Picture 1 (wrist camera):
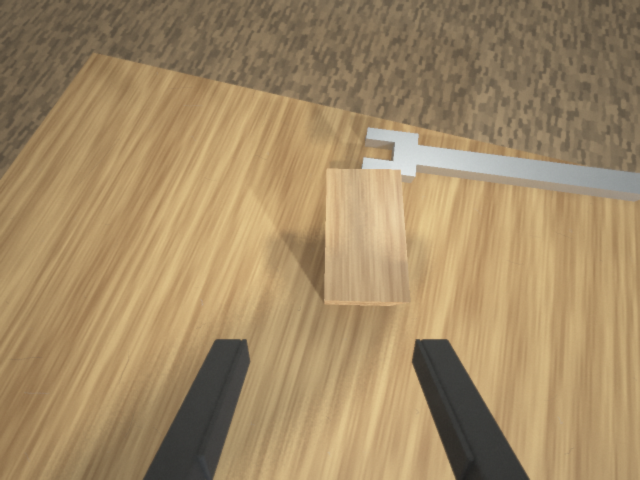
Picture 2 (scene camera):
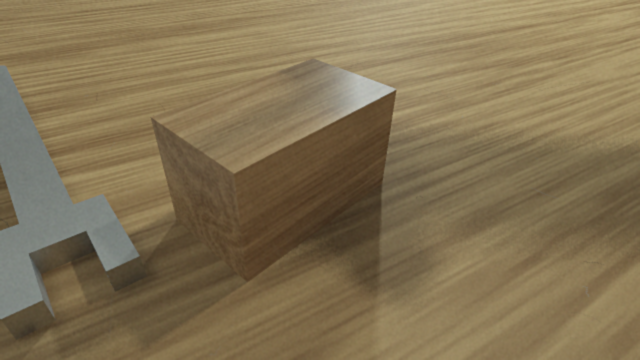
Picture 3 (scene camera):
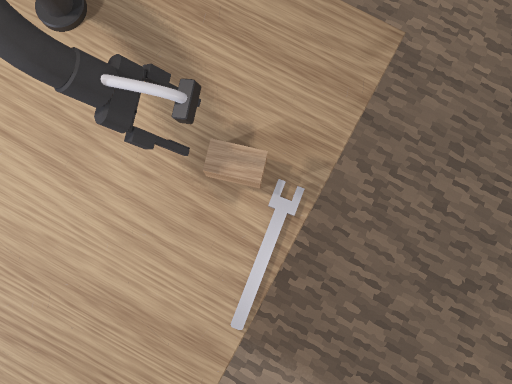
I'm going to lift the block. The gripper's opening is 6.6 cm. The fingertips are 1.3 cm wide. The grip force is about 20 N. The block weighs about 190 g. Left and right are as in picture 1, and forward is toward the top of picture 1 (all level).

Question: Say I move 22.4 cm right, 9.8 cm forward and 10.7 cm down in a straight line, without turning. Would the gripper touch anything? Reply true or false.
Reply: false
